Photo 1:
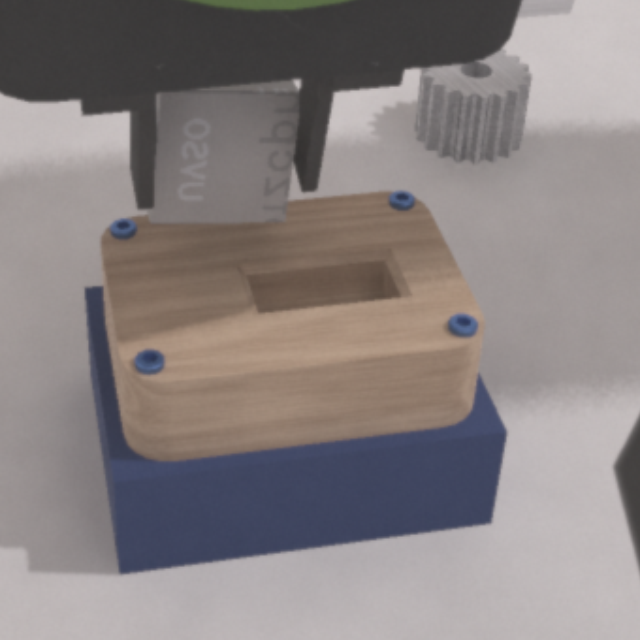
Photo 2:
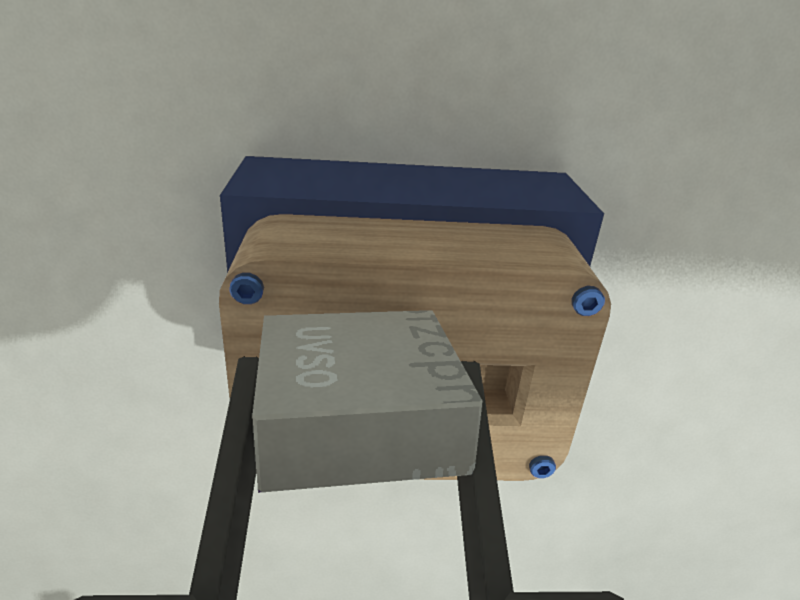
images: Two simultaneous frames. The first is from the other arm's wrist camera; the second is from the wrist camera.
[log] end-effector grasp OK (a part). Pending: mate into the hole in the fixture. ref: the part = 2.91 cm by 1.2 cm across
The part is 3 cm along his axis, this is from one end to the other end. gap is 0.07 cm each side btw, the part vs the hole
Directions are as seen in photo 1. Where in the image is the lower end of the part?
[213, 211]
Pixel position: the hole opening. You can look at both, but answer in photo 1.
[323, 280]
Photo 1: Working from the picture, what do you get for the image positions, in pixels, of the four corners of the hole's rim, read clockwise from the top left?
[246, 268], [385, 253], [402, 292], [258, 308]
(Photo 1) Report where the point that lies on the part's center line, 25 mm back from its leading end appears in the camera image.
[224, 104]
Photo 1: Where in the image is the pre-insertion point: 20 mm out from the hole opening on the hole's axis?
[328, 202]
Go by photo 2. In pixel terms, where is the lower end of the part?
[349, 342]
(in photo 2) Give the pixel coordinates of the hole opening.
[448, 394]
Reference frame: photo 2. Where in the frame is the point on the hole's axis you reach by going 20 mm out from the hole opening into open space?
[461, 468]
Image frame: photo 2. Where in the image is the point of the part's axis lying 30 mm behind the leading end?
[370, 447]
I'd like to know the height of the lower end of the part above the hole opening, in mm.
7.6 mm
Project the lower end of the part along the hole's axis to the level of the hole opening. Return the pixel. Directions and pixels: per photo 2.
[351, 319]
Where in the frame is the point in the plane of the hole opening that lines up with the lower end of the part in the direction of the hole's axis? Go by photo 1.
[213, 240]
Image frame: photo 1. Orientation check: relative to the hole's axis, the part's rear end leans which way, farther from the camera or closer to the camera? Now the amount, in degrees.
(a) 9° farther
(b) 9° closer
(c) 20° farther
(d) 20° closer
a
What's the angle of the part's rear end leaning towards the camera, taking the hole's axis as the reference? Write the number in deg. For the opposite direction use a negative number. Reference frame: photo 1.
-9
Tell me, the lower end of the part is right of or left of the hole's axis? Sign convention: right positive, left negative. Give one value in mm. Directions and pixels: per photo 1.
-23.9
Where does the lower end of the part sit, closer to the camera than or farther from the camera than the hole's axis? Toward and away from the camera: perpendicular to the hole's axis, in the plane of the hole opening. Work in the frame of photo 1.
Farther
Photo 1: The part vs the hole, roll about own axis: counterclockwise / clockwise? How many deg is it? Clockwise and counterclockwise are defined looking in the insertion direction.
Counterclockwise, 1°
